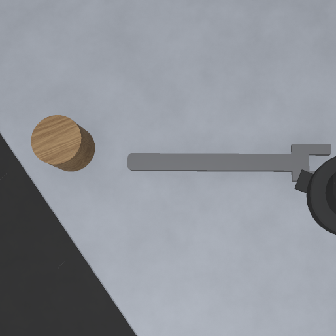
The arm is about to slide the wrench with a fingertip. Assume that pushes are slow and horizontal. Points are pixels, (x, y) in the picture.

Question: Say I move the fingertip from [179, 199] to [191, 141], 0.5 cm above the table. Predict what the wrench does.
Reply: It slides, and turns clockwise by about 20° (seen from above).
